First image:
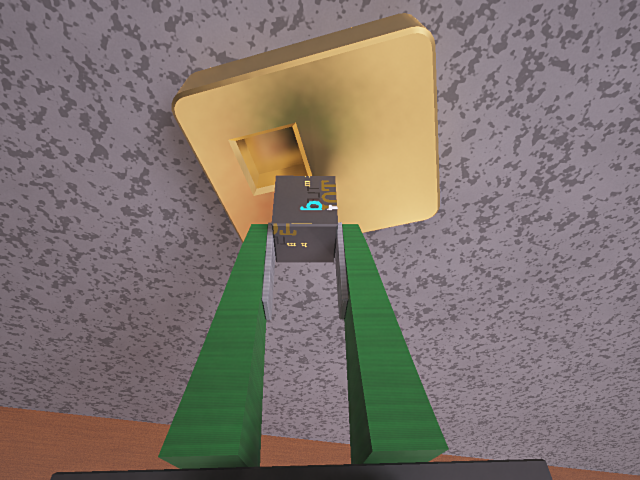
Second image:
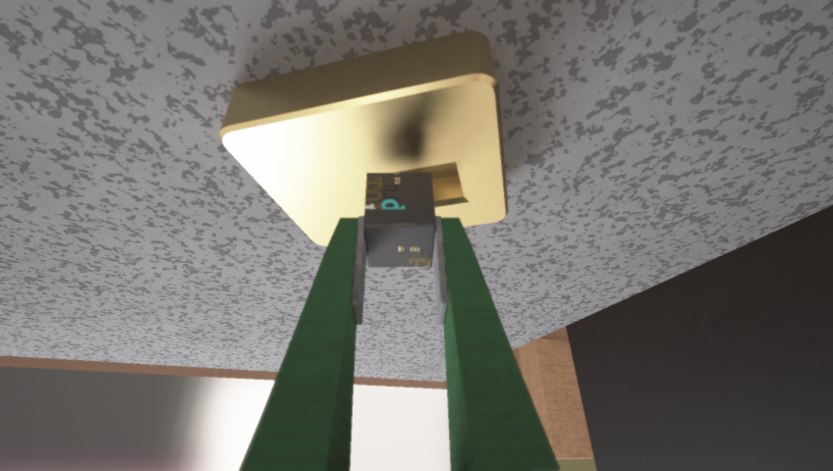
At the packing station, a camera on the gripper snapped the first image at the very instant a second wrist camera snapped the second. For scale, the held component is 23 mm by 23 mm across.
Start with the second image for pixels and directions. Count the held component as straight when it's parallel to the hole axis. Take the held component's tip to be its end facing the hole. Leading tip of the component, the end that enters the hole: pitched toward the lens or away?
Away

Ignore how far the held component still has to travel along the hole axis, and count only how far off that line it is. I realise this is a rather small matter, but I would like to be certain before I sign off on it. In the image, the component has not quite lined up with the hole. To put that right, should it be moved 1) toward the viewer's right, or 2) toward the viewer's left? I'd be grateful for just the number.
1

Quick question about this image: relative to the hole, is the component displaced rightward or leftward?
It's displaced leftward.

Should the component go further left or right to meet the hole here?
right

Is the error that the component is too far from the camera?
No

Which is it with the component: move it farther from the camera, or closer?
Move it farther from the camera, 10.4 mm.

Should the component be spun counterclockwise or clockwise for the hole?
Counterclockwise

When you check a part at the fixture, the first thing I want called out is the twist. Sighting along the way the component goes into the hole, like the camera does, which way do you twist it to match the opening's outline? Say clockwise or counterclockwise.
counterclockwise
